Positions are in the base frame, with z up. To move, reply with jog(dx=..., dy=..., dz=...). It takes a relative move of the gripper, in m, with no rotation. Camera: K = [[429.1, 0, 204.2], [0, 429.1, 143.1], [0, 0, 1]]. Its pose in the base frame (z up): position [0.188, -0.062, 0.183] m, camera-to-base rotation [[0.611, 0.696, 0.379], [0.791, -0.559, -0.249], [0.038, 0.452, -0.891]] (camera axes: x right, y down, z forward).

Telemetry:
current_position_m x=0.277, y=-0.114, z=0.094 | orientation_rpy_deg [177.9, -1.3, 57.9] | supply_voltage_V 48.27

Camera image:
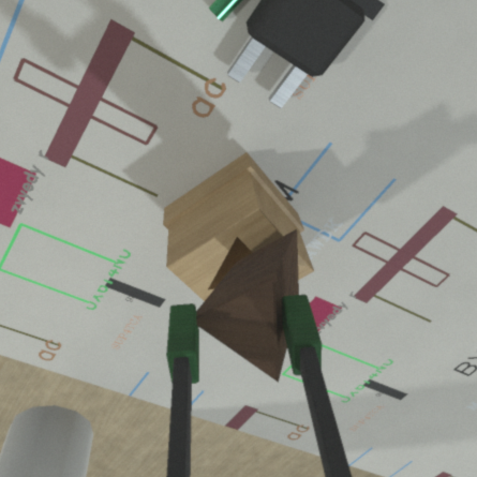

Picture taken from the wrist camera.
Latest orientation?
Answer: [177.9, -1.3, 57.9]

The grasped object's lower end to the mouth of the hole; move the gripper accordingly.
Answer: jog(dx=-0.001, dy=-0.017, dz=-0.006)
